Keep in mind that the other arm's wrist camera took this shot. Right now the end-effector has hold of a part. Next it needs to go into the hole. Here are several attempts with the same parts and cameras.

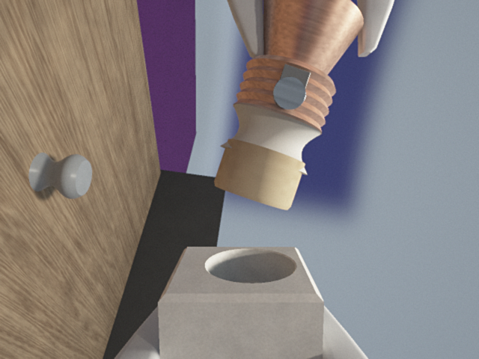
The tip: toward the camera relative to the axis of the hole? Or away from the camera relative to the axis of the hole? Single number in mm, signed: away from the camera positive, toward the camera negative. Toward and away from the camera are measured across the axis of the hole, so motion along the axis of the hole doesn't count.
-0.2
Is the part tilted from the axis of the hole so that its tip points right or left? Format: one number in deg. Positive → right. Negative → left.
-18
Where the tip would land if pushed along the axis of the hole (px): (250, 263)
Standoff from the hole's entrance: 23.7 mm

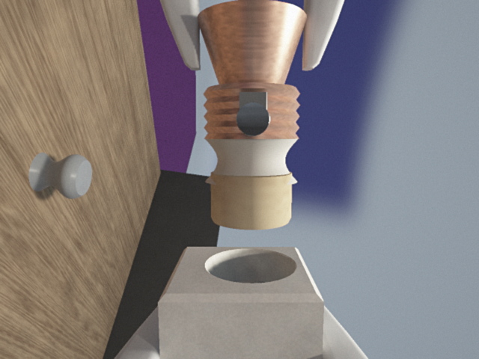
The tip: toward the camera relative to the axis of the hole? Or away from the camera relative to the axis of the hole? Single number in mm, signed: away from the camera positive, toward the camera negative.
0.0
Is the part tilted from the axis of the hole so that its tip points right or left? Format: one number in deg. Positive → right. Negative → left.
0
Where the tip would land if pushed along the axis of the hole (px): (250, 263)
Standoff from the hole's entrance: 15.9 mm

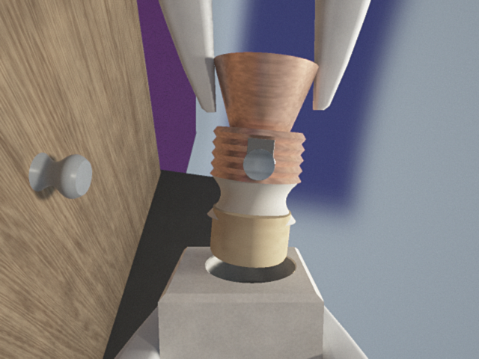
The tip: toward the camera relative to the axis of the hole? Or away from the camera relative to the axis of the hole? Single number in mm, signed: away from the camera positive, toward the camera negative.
2.7
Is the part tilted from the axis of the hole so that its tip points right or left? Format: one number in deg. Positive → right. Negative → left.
-5
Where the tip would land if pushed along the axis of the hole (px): (247, 260)
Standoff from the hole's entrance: 2.9 mm

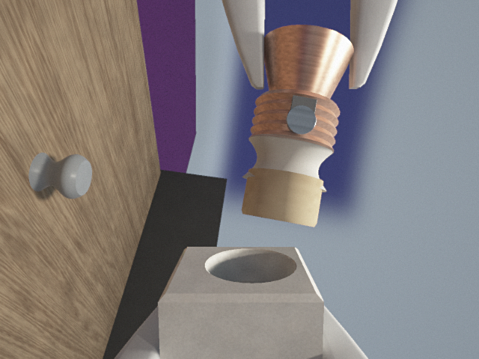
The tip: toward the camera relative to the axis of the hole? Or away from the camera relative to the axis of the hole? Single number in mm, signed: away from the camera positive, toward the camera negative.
6.3
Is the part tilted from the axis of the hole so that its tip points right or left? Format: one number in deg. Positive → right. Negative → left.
-9
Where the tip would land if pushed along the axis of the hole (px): (277, 257)
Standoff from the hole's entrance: 14.1 mm

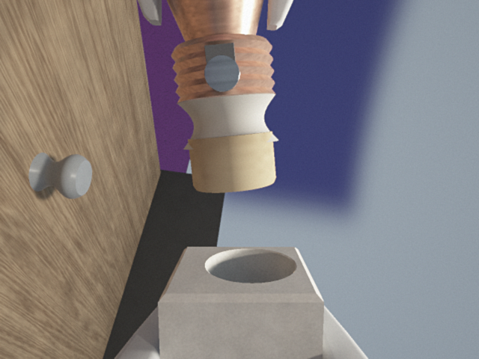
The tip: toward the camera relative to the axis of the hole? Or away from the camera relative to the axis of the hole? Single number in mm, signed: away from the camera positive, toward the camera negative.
-2.6
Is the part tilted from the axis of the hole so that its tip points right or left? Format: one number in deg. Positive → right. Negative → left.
5
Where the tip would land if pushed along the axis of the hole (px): (235, 266)
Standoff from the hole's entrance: 28.5 mm

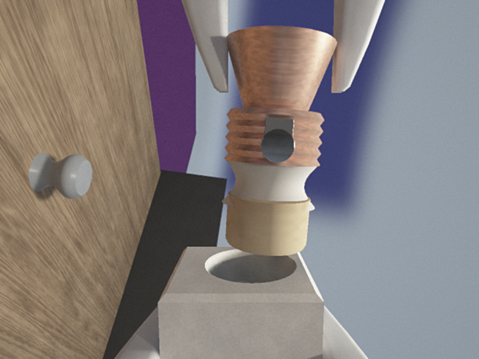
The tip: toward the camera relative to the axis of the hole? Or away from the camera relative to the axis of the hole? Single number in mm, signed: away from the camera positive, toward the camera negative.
-1.9
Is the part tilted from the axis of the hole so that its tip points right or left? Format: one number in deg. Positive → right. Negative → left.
-4
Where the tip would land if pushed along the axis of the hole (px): (264, 265)
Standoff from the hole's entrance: 8.5 mm

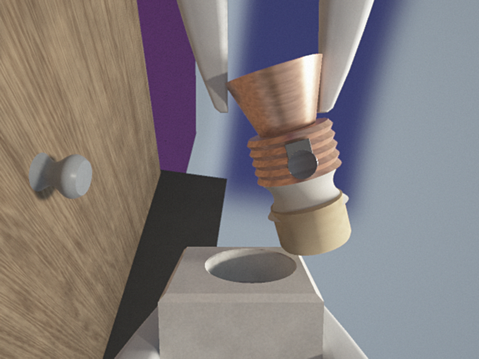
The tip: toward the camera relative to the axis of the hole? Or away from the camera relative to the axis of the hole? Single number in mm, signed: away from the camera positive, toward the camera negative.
16.5
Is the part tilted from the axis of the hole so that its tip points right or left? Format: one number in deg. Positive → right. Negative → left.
15
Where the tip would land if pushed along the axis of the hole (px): (315, 250)
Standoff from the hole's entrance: 4.9 mm

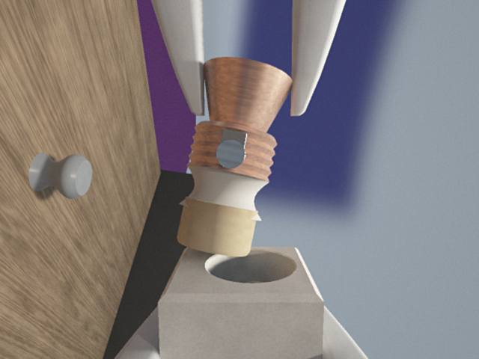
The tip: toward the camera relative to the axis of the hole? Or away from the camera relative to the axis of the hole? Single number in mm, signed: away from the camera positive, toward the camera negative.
7.4
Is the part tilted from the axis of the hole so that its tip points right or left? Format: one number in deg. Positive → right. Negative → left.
-12
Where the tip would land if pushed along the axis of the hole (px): (213, 256)
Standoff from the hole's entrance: 3.6 mm
